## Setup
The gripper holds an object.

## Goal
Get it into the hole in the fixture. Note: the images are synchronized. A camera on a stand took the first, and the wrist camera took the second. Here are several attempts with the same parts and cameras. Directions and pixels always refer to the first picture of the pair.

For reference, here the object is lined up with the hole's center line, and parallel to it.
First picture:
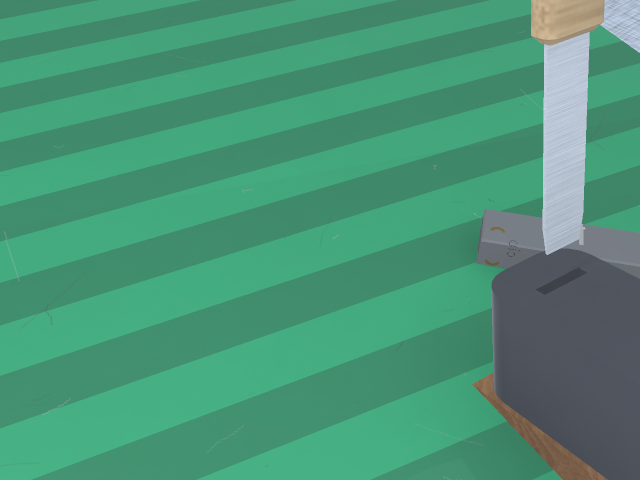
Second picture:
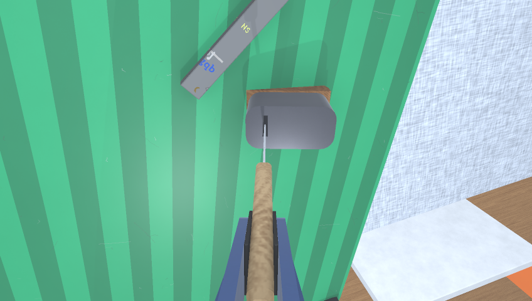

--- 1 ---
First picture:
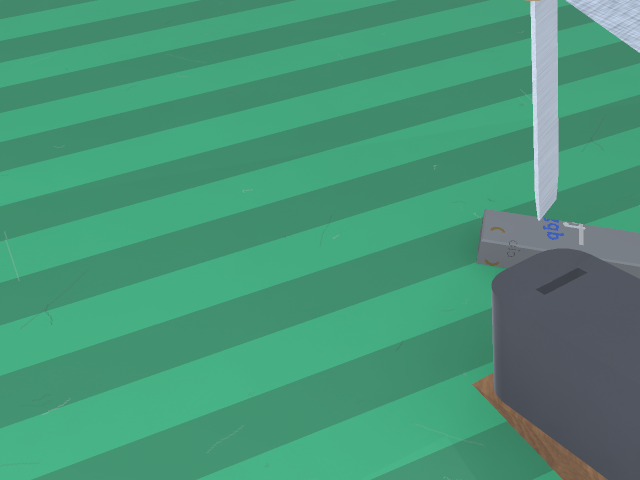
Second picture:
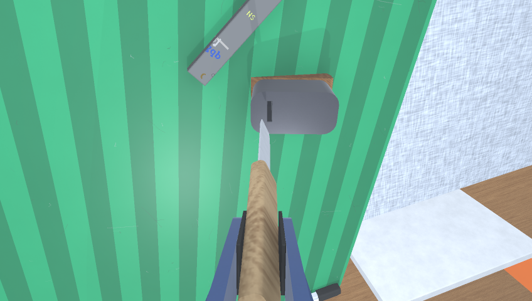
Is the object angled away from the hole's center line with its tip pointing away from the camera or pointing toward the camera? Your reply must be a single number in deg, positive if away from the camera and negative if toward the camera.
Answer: +1

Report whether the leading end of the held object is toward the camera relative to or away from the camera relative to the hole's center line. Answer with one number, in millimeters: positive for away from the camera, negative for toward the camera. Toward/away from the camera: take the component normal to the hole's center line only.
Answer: 0
